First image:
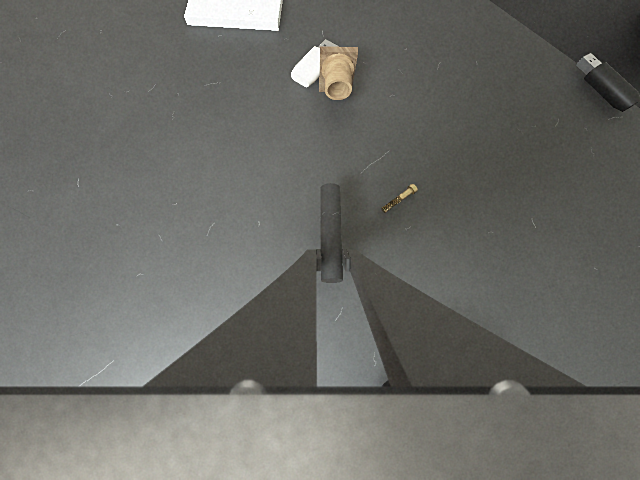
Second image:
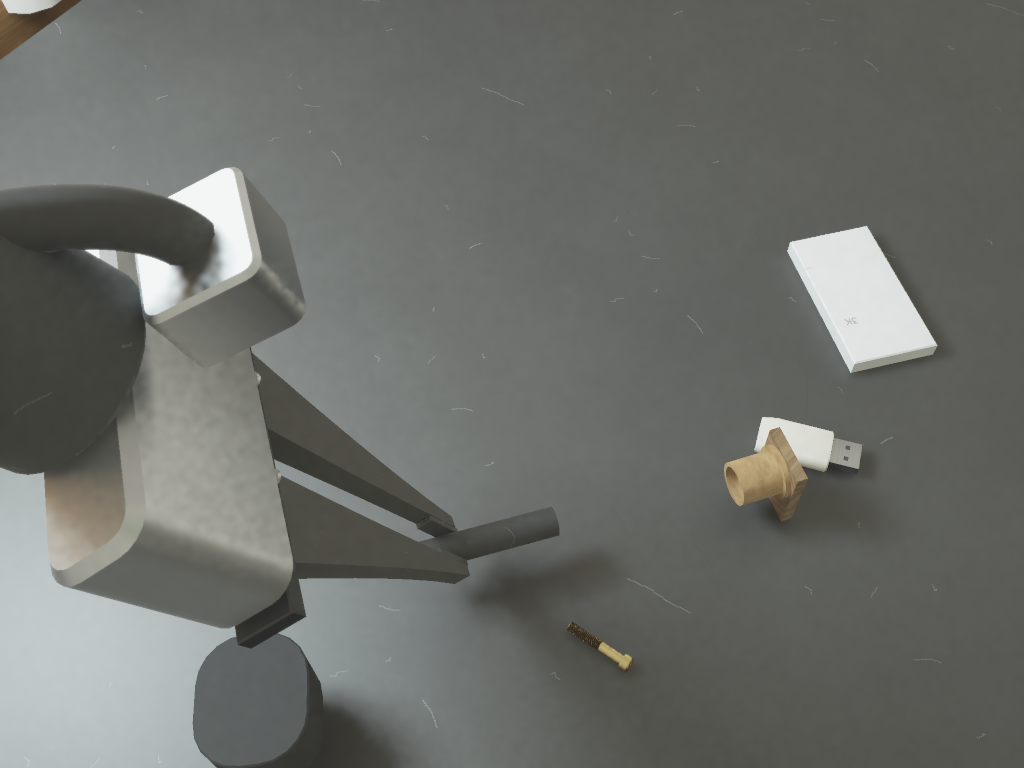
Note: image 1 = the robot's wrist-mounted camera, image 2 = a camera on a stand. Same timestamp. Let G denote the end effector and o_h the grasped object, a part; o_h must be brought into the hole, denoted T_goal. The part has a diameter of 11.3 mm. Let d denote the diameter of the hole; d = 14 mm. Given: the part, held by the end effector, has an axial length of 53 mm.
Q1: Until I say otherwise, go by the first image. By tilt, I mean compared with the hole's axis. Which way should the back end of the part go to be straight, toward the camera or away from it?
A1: Away from the camera, by 3°.
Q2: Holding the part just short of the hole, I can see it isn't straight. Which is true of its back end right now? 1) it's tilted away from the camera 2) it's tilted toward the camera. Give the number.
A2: 2
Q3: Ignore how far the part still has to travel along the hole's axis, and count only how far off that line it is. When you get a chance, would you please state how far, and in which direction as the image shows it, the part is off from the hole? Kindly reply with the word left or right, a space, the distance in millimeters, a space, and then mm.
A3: left 6.6 mm
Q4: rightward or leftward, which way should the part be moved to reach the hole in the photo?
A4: rightward
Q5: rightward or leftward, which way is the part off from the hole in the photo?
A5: leftward
